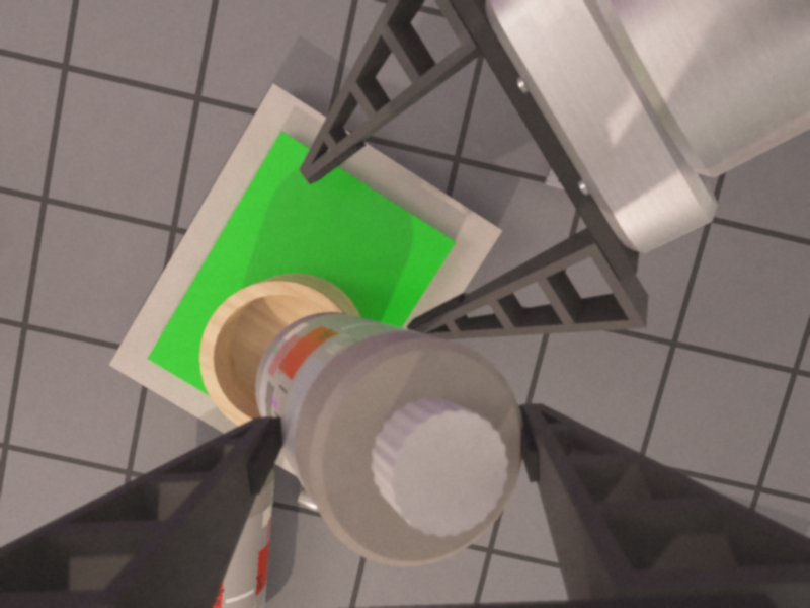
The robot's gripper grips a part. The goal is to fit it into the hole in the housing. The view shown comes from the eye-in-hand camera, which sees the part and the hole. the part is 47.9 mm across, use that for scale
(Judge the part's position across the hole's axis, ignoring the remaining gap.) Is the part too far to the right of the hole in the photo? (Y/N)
Y
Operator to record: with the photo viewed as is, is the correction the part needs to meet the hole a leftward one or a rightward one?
Leftward
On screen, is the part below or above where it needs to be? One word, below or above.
below
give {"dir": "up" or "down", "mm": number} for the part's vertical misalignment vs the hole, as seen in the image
{"dir": "down", "mm": 3}
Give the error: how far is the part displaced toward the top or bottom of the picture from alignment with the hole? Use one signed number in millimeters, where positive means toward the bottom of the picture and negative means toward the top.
+3 mm
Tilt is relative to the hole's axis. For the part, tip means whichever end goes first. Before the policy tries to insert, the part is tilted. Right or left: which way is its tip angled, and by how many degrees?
Left, 20 degrees
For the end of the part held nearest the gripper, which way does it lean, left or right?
right
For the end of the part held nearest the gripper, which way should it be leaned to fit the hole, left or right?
left
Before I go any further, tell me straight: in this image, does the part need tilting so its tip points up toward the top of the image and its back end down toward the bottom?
Yes
